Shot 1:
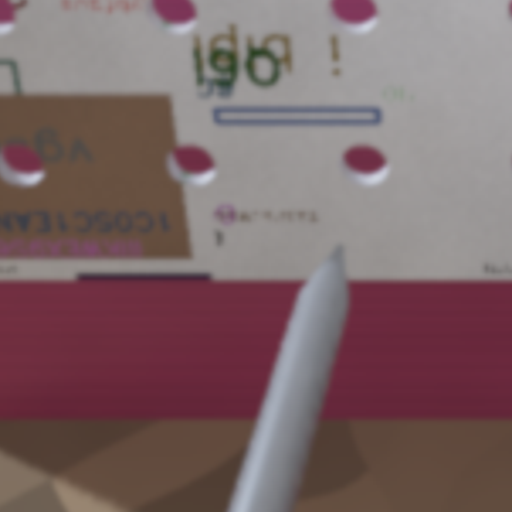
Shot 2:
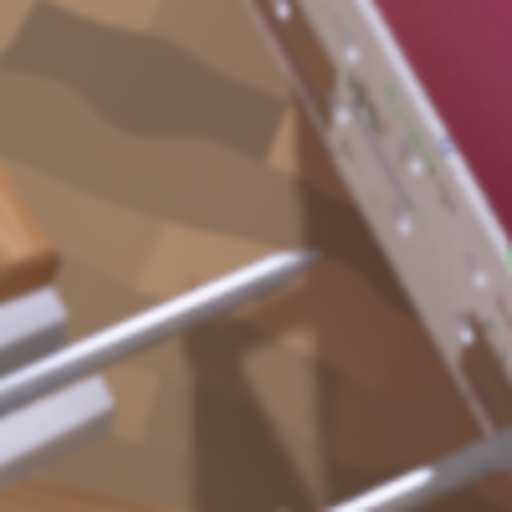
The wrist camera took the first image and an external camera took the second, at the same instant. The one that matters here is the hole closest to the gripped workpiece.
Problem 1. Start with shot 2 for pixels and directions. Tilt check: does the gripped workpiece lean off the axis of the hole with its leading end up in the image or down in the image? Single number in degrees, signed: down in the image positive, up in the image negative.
0
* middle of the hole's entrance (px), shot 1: [363, 165]
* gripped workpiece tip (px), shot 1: [340, 246]
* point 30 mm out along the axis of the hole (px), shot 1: [304, 364]
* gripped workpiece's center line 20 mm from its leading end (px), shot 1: [294, 399]
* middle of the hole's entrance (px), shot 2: [399, 216]
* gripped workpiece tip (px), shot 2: [321, 252]
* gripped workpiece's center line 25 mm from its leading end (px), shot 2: [179, 316]
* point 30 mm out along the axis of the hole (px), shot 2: [229, 293]
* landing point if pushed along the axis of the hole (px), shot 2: [399, 216]
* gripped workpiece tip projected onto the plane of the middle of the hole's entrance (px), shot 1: [363, 166]

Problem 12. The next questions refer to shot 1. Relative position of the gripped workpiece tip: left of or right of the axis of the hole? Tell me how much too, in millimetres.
right, 0.1 mm
